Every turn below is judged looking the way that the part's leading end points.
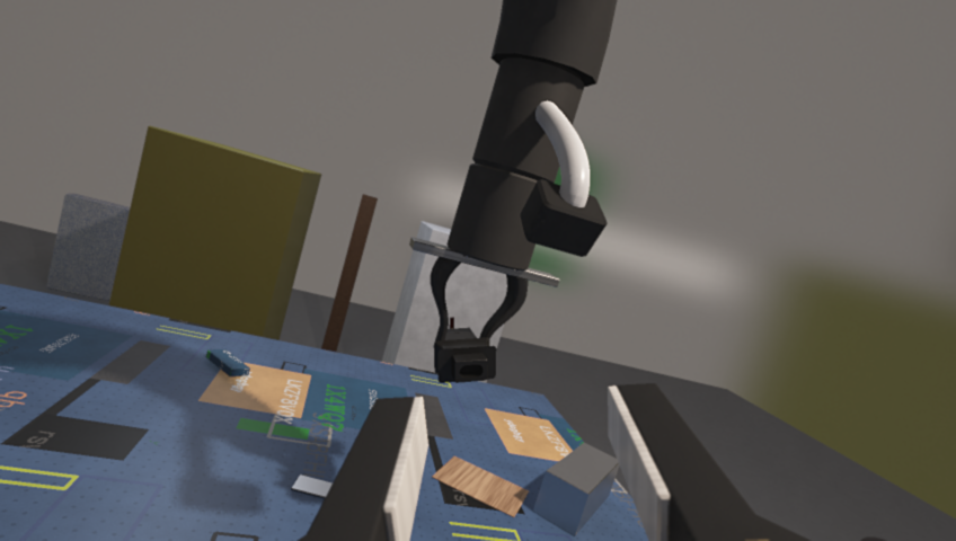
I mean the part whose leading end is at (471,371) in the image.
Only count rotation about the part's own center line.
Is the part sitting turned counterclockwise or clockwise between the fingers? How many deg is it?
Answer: Clockwise, 16.2°
